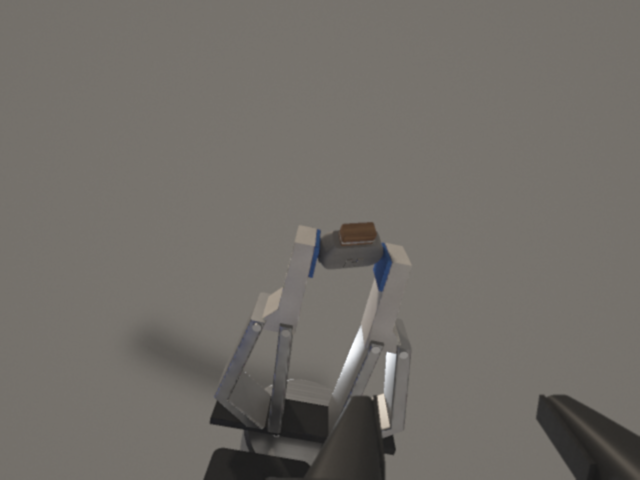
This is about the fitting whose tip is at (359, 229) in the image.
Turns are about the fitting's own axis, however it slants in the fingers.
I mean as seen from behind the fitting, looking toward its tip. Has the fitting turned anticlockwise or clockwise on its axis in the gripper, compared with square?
Clockwise
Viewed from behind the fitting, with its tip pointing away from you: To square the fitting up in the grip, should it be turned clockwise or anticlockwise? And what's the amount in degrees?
Anticlockwise, 17.7 deg
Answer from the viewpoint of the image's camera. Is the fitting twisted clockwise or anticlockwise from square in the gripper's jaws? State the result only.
Anticlockwise
